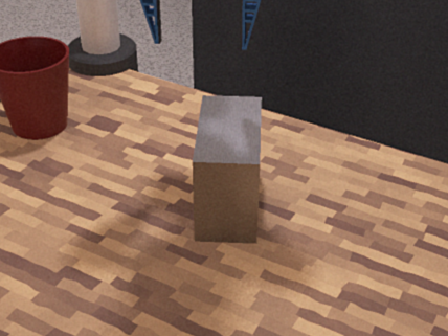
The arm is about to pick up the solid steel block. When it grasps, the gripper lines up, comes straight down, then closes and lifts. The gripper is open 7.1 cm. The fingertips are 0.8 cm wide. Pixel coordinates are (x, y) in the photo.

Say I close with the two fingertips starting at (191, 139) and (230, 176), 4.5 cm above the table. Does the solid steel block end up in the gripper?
No
